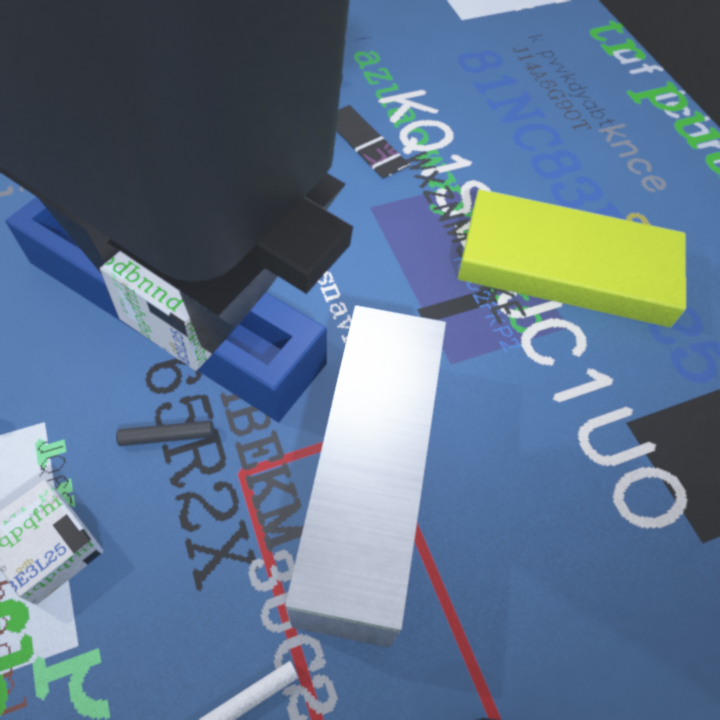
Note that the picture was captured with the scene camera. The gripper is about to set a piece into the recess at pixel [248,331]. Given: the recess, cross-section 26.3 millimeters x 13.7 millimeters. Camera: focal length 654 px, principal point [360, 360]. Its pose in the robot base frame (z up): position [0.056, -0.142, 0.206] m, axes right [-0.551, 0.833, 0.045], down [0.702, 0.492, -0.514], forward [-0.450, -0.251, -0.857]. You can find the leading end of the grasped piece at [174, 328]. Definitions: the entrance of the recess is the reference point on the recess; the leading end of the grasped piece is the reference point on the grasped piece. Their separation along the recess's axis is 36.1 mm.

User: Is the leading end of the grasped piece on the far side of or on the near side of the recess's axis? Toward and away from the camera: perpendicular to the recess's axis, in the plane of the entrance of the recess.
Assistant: near side
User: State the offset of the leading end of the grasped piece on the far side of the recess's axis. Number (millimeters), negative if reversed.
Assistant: -18.1
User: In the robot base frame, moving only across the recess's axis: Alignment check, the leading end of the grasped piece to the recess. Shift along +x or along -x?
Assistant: -x
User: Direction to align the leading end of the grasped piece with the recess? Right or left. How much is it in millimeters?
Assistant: 20.4 mm right
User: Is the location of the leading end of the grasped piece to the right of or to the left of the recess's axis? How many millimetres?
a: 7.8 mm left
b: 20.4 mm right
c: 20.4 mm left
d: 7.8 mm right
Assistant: c
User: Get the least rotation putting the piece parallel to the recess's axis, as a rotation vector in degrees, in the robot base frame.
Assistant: [5, 0, 0]
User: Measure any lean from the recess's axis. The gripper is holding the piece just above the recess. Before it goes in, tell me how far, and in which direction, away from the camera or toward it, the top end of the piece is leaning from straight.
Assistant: 4 degrees, toward the camera
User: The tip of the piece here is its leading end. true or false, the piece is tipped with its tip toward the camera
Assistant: false
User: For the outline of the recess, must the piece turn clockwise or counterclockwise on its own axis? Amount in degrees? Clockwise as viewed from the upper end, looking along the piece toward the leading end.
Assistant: 0 degrees
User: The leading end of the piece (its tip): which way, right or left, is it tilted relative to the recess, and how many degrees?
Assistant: Left, 3°
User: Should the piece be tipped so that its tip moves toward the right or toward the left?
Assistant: Its tip should move toward the right.
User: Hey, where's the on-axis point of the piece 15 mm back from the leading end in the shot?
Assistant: [166, 297]
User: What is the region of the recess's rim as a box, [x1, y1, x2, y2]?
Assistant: [204, 298, 293, 365]
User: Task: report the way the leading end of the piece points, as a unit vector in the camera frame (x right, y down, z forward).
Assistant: [-0.11, 0.47, 0.87]
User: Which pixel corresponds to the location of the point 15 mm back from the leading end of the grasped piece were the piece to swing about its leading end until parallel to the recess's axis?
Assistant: [162, 294]
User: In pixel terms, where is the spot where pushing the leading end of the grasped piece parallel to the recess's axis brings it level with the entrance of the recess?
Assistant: [197, 393]
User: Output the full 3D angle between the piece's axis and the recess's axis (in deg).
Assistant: 5
